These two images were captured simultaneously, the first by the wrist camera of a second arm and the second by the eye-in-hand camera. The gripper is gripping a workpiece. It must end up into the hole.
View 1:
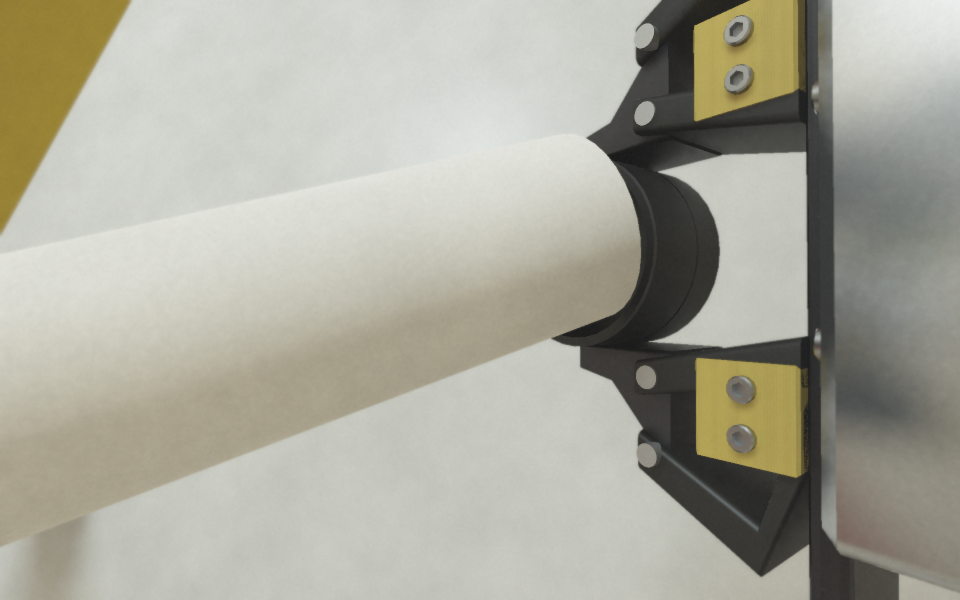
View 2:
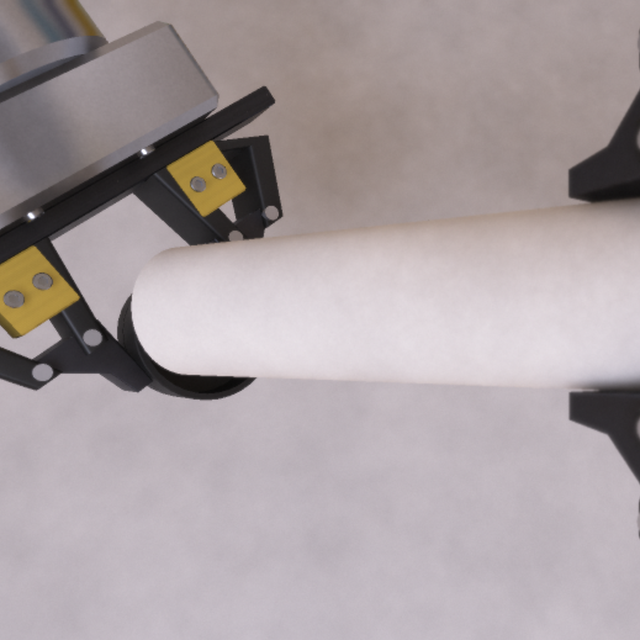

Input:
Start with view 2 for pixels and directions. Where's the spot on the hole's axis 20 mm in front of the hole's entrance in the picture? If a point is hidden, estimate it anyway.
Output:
(231, 329)

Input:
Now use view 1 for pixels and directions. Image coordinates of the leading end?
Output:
(575, 229)

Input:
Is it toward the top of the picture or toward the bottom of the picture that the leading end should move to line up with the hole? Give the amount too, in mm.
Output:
Down, 4.7 mm

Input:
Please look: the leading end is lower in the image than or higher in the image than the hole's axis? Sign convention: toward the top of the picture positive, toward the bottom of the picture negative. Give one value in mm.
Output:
4.7

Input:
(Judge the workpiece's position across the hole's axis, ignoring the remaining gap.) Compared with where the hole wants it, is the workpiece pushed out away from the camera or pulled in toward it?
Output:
Pulled in

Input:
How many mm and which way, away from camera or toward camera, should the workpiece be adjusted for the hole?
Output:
8.6 mm away from the camera.

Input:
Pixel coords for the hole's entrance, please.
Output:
(573, 252)

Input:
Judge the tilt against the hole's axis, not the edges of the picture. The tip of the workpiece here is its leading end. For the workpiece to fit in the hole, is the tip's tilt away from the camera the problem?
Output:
No

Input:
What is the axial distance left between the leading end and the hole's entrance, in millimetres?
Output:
9.4 mm

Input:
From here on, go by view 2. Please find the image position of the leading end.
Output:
(189, 311)

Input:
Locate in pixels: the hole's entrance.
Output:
(208, 332)

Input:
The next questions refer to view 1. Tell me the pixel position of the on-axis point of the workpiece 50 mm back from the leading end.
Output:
(317, 305)

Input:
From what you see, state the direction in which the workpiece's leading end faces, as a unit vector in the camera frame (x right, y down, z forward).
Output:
[0.89, -0.29, 0.36]

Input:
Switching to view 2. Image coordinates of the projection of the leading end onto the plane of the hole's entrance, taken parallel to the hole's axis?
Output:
(179, 313)

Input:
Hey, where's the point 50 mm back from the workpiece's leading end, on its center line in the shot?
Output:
(328, 306)

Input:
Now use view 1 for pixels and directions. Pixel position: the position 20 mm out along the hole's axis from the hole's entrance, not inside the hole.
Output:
(503, 246)

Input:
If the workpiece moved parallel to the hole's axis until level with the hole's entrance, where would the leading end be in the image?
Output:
(607, 233)
